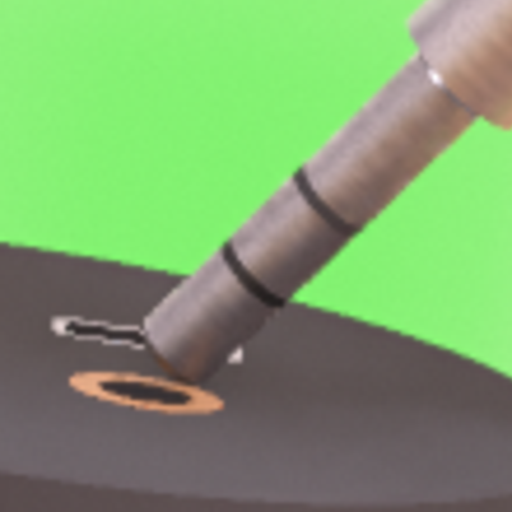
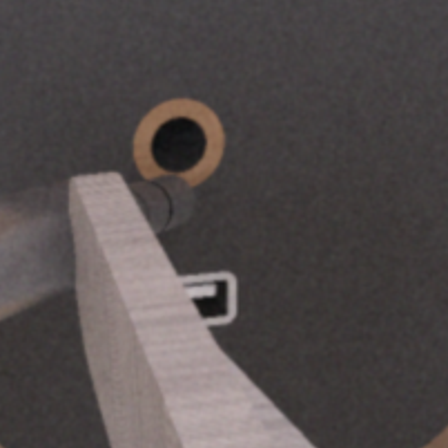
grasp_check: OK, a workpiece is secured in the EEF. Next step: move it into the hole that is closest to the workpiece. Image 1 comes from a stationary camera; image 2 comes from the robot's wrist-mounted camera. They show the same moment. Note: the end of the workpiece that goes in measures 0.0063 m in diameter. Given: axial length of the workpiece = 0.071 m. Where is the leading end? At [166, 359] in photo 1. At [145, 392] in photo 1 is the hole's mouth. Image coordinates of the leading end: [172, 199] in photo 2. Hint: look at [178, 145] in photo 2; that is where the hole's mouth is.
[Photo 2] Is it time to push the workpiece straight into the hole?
No. Swing the workpiece's tail end 35° to the right and 9° toward the bottom of the picture, pivoting on its leading end. Move the workpiece 0.9 mm to the right and 6.4 mm toward the top of the picture. Then push it straight in.
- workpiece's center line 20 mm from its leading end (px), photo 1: [360, 171]
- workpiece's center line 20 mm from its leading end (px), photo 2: [111, 220]
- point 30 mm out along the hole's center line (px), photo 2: [259, 219]
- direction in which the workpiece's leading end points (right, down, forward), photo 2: [0.44, -0.16, 0.88]
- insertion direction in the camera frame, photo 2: [-0.15, -0.34, 0.93]
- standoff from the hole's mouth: 1.4 mm
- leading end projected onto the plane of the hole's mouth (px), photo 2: [169, 196]
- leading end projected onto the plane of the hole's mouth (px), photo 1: [162, 378]
